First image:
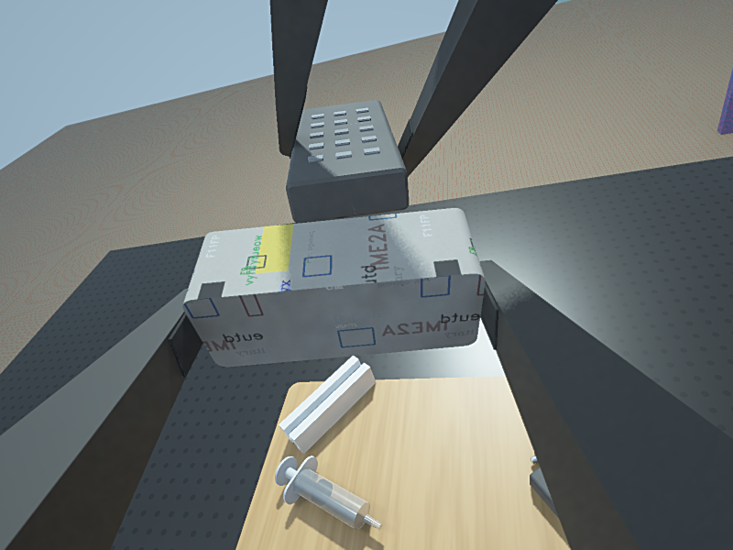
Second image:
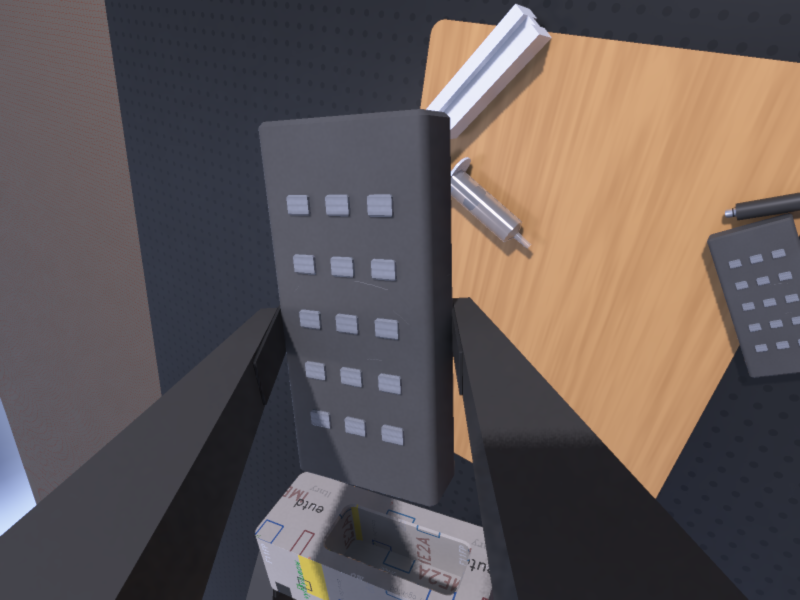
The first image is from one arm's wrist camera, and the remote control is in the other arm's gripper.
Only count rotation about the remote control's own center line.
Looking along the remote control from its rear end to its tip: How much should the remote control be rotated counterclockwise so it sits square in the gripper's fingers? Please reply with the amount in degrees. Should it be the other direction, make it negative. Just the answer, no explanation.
25

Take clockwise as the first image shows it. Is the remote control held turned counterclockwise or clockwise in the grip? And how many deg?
Counterclockwise, 25 deg

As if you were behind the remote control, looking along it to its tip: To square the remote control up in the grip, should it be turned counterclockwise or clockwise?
Counterclockwise

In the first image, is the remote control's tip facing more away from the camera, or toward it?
Toward

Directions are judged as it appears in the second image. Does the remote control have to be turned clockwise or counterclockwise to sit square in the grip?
Counterclockwise
